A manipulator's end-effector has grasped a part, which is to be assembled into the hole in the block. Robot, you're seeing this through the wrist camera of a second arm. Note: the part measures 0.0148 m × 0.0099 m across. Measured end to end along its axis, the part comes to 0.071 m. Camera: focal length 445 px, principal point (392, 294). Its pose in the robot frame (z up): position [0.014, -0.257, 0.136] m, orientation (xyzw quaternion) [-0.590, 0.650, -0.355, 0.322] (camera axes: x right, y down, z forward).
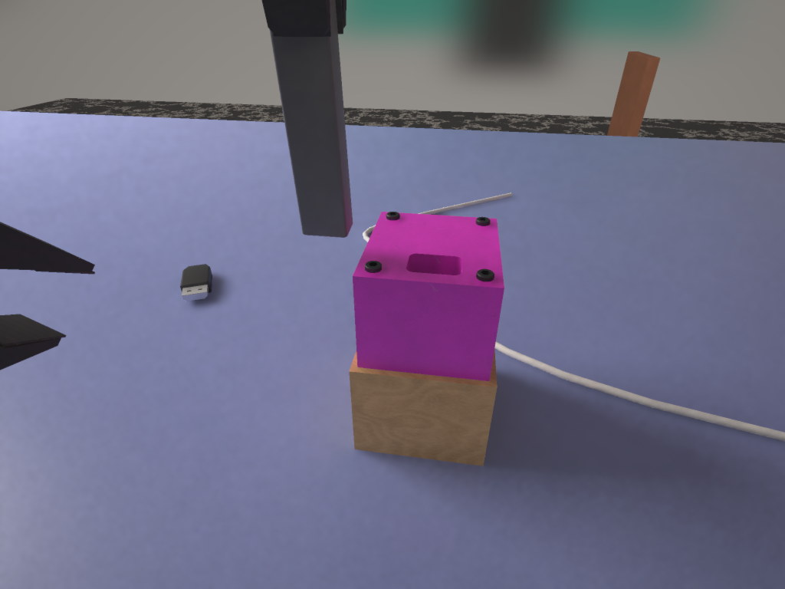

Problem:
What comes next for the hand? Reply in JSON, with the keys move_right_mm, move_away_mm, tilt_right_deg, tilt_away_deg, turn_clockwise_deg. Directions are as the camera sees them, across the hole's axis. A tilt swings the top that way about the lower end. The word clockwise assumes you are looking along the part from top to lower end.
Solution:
{"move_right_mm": 34.3, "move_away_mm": -8.7, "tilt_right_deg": 1, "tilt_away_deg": 6, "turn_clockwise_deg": 0}

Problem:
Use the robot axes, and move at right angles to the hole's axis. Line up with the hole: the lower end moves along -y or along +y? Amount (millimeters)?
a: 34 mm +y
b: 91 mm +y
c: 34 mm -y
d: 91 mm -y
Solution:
c

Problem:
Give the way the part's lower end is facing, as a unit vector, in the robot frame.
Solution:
[0.10, -0.02, -0.99]

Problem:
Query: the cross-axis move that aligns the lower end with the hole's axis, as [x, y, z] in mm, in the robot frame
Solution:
[-11.0, -33.7, 0.0]

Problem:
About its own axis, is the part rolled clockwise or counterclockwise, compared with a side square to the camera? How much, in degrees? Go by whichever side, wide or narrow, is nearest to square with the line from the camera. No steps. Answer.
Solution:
18° clockwise

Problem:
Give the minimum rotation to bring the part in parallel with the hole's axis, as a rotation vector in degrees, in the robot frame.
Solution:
[1, 6, 0]

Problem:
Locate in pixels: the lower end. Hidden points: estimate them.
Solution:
(328, 229)

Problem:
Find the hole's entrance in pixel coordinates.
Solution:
(434, 263)

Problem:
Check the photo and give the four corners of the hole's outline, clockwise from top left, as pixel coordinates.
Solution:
(410, 253), (462, 256), (461, 275), (405, 271)

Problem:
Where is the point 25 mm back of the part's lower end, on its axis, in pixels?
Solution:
(319, 154)

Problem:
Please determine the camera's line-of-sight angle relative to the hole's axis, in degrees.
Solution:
61

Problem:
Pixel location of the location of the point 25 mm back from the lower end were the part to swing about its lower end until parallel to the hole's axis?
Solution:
(321, 151)

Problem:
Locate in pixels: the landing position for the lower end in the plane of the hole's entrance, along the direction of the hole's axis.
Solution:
(330, 252)

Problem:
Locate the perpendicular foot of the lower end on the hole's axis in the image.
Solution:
(436, 239)
